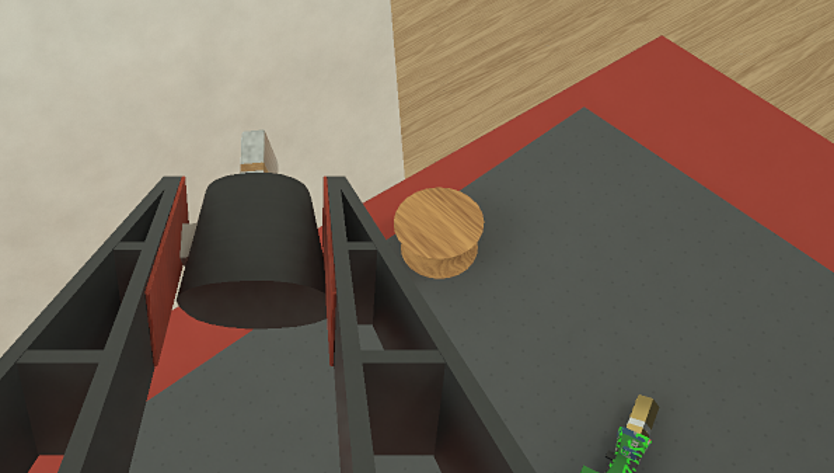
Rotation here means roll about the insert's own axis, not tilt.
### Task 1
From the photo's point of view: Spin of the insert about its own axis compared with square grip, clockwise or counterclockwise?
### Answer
Counterclockwise

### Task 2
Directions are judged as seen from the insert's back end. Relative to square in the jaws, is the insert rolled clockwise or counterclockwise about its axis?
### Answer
Counterclockwise

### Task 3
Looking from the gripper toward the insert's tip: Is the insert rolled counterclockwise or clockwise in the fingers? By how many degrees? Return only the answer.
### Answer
Counterclockwise, 10°
